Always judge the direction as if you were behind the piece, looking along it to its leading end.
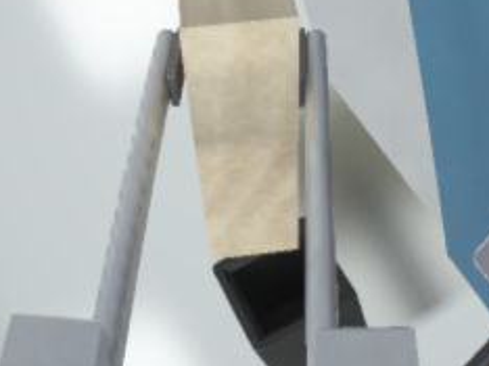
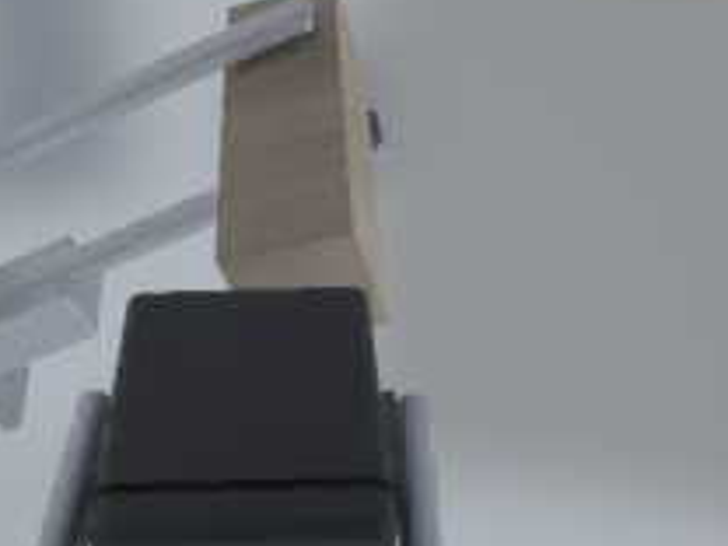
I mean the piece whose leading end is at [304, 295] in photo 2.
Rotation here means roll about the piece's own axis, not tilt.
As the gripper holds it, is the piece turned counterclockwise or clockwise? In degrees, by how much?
counterclockwise, 10°
